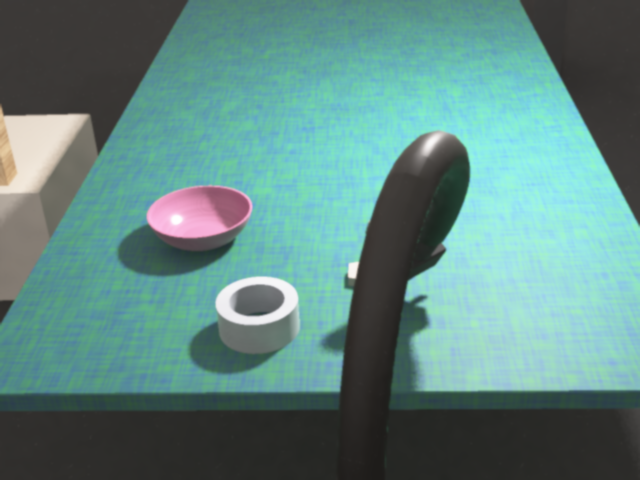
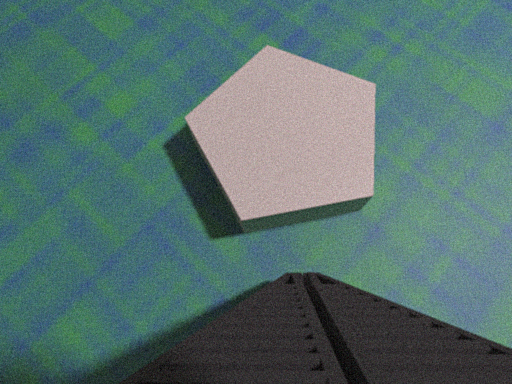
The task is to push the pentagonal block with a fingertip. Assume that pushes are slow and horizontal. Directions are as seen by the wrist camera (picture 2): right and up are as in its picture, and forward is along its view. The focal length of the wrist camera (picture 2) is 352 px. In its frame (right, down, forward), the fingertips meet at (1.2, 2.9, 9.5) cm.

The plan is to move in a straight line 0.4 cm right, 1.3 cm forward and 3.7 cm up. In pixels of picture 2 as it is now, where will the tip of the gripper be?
(310, 165)

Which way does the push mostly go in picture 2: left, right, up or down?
up

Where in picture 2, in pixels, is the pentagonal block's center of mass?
(286, 139)

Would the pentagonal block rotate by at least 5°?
Yes.

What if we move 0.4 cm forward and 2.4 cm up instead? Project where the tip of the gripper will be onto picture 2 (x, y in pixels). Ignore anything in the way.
(300, 209)
